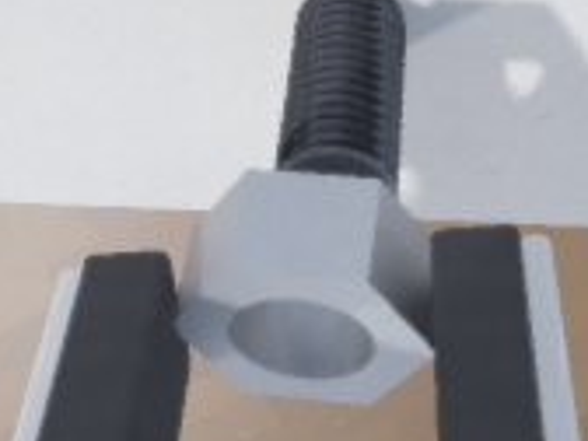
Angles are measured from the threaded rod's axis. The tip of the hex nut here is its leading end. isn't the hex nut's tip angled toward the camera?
yes
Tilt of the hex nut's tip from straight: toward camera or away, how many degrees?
Toward, 13.0°
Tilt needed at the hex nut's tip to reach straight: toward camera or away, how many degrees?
Away, 13.0°
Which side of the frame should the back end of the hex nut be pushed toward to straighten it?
Right
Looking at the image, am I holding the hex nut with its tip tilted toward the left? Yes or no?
No
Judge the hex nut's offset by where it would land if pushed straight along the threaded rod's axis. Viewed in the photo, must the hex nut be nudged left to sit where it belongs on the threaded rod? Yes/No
No
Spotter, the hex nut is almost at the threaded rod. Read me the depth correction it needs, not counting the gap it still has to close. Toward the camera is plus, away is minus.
-3 mm
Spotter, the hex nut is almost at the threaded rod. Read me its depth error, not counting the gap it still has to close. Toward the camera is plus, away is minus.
+3 mm
